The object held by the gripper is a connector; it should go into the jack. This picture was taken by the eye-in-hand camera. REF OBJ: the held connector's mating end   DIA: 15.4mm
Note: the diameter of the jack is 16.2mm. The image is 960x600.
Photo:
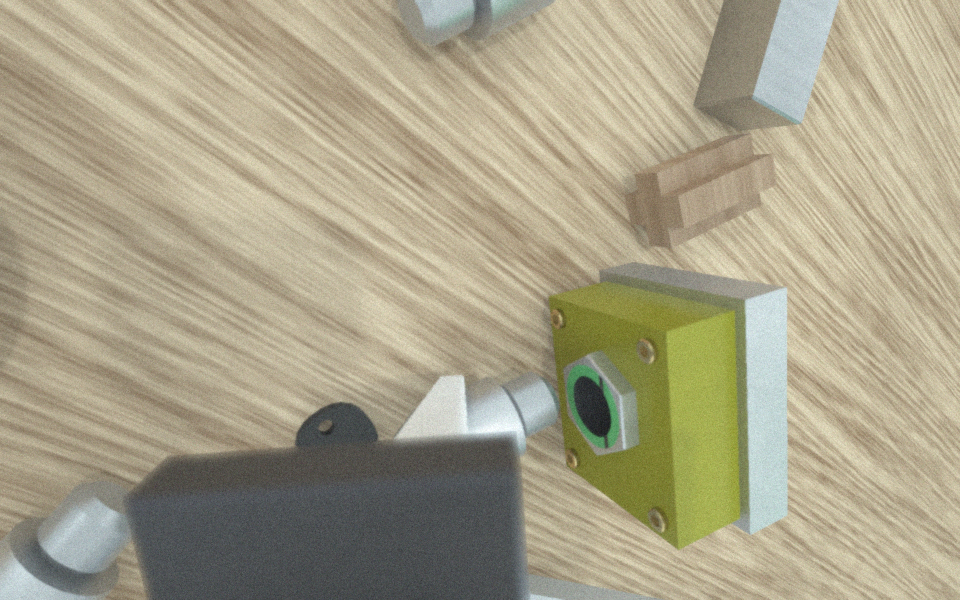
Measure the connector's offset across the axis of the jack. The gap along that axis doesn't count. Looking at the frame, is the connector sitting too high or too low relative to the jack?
Too high
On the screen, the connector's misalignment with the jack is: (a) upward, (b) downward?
(a) upward
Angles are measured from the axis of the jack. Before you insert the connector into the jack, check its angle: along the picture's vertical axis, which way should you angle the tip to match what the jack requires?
Down
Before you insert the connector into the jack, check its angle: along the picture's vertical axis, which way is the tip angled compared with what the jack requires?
Up
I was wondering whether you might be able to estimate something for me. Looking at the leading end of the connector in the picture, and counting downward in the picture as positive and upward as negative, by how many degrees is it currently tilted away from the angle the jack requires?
-6°
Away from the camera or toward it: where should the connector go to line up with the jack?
Toward it
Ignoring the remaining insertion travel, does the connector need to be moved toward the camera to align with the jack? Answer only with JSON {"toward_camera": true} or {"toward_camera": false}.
{"toward_camera": true}
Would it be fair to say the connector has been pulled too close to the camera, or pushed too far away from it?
pushed
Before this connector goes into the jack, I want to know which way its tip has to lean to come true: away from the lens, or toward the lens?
Away from the lens
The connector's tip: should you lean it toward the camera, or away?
away
